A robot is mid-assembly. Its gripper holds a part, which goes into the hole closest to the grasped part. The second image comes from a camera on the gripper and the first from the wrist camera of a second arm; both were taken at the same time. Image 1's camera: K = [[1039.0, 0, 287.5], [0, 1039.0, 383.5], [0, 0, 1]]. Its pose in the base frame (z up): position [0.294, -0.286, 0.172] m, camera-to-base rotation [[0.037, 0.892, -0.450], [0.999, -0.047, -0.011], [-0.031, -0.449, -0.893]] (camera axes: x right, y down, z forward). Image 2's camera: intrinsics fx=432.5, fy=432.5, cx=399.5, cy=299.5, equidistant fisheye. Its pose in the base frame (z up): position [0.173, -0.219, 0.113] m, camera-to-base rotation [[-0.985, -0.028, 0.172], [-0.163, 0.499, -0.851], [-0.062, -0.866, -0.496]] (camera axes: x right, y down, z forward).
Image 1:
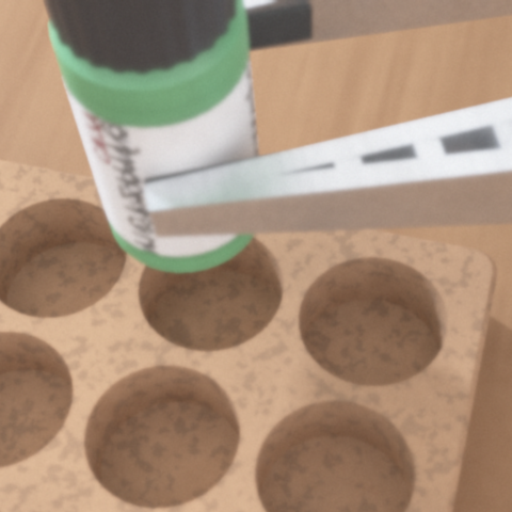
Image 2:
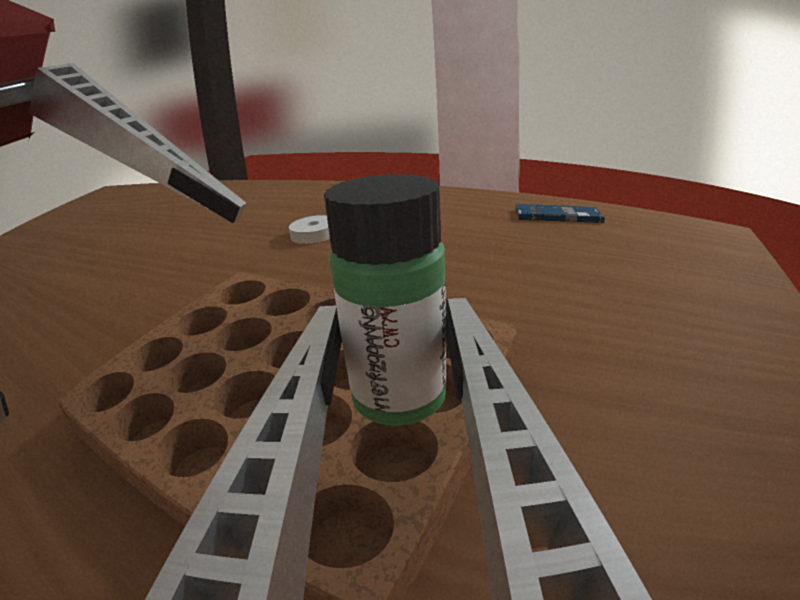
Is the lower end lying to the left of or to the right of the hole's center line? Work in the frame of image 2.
right

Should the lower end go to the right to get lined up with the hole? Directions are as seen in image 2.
no

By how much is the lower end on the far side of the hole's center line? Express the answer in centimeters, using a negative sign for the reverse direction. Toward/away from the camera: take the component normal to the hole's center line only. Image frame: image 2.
0.1

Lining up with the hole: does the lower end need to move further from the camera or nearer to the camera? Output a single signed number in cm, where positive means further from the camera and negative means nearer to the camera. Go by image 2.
-0.1

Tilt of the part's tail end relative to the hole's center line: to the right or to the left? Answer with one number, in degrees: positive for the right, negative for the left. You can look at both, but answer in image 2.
0

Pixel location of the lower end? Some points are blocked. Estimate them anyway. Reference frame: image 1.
(187, 214)

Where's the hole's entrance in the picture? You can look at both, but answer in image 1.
(210, 287)

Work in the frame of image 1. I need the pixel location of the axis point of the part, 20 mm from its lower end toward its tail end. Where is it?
(171, 133)

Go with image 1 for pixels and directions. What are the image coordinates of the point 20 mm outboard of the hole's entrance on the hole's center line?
(198, 221)

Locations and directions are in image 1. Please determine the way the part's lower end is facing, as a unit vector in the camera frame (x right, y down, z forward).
[0.04, 0.45, 0.89]

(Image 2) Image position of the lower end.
(399, 397)

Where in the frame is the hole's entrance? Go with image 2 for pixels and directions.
(394, 447)

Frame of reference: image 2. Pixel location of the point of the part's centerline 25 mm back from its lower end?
(392, 318)

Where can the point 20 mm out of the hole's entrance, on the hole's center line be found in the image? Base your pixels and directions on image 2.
(388, 397)

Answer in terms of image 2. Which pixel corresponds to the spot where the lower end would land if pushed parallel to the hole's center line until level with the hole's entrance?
(403, 442)

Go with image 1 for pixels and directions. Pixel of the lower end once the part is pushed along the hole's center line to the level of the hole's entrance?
(199, 276)

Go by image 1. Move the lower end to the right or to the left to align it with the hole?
right

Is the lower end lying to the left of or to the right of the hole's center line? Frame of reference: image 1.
left
